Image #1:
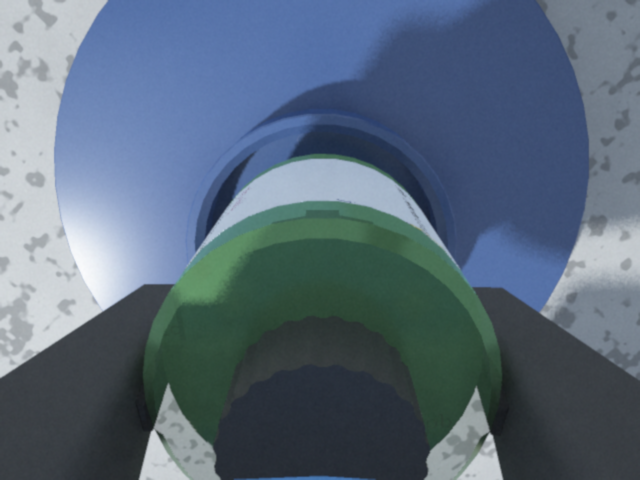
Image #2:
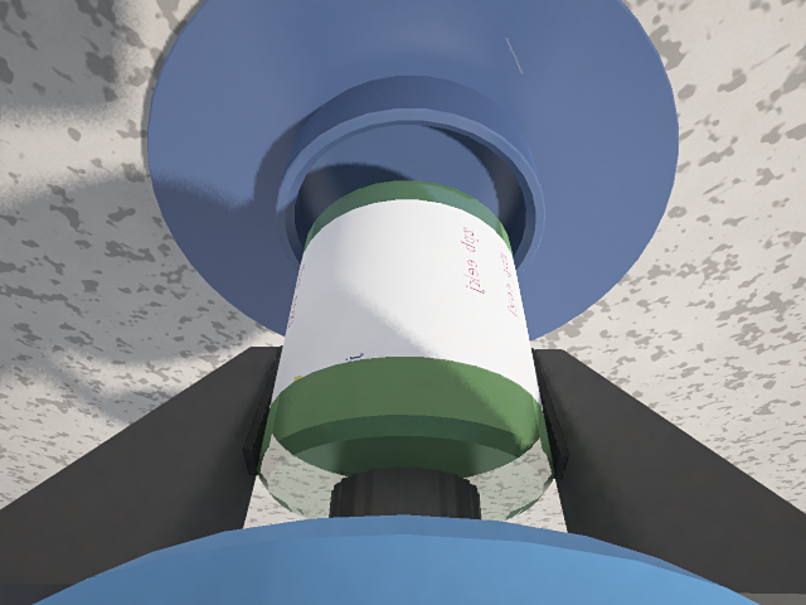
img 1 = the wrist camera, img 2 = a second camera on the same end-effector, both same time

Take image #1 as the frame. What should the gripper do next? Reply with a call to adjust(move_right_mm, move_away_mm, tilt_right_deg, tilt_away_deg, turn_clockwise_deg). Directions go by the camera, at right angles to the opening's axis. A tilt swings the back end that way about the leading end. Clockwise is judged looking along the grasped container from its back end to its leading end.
adjust(-0.5, 1.1, 0, 0, 0)
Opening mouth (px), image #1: [321, 252]
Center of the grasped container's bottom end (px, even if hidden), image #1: [323, 258]
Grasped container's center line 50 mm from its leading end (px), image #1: [322, 374]
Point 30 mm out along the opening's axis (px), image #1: [320, 302]
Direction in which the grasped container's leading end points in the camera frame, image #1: [0.01, -0.30, 0.95]
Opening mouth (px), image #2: [409, 236]
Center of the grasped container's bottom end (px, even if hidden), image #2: [407, 261]
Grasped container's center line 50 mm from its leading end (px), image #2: [405, 460]
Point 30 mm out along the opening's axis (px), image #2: [409, 331]
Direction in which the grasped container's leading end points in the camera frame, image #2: [0.01, -0.76, 0.65]
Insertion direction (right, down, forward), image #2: [0.01, -0.76, 0.65]
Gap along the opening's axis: 0.0078 m
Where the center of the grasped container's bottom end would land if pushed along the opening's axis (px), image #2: [407, 240]
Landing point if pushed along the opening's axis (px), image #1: [323, 248]
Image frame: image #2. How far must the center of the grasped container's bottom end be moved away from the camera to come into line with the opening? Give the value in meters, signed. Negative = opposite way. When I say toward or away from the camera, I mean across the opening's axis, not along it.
-0.0011
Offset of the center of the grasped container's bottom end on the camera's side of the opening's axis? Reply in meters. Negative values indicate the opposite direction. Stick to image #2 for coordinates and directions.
-0.0011
